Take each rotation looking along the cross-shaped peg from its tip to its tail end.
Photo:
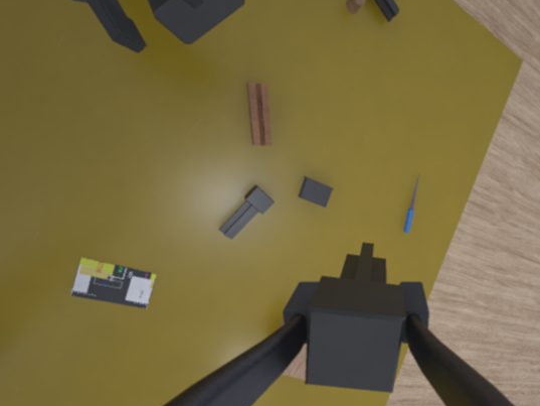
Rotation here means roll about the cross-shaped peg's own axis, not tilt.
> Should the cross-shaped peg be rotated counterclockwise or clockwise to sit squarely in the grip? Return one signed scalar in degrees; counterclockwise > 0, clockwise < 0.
-8

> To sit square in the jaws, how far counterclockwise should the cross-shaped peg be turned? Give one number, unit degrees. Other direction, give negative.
-8
